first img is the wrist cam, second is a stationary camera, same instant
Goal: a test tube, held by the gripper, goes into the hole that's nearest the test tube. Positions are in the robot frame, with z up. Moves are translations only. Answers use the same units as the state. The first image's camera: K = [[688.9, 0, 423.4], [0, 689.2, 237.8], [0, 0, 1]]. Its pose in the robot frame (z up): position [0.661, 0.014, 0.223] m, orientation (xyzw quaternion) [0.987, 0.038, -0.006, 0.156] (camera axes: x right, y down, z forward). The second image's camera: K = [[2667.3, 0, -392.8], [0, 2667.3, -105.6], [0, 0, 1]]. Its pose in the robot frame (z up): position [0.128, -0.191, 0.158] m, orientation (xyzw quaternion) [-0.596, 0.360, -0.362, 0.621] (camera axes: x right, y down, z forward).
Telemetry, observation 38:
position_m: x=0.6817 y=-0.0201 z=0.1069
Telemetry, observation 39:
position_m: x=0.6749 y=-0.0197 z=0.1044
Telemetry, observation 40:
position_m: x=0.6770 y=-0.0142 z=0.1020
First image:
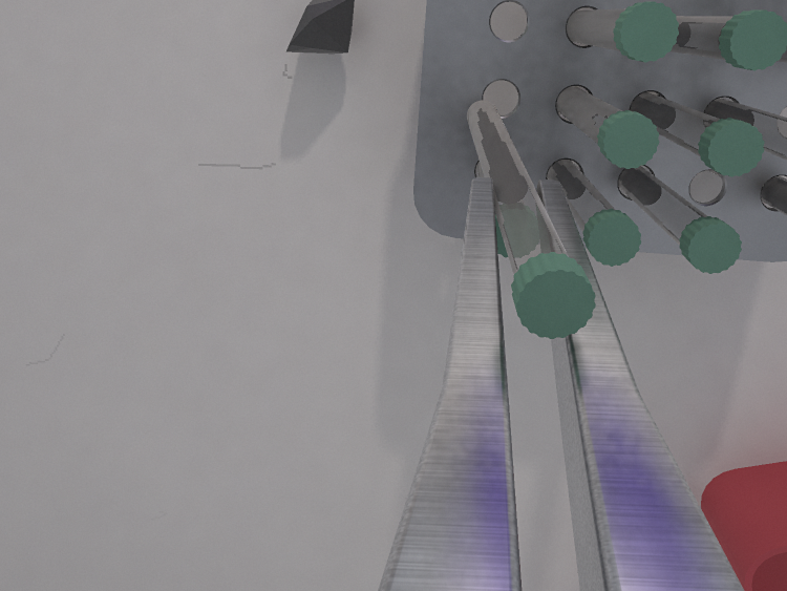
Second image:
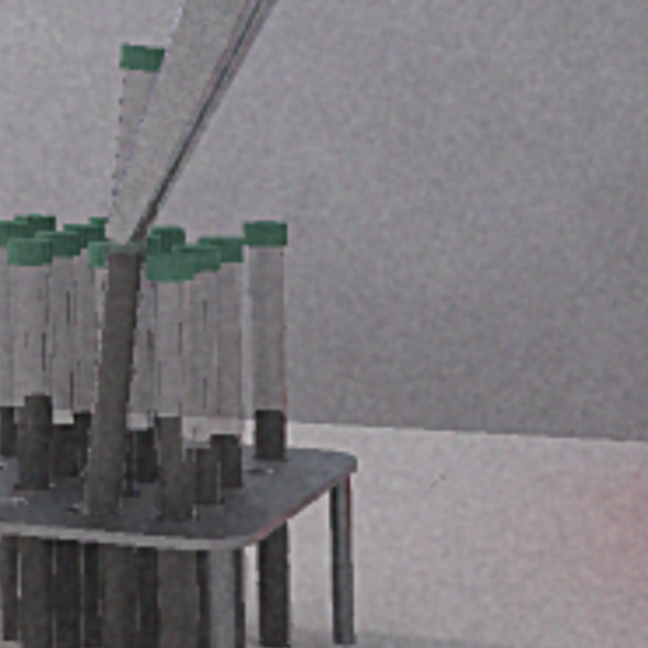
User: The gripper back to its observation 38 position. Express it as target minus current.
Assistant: x=0.0047 y=-0.0059 z=0.0049

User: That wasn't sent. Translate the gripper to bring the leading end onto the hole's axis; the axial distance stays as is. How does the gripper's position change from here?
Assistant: x=0.0045 y=0.0043 z=0.0000
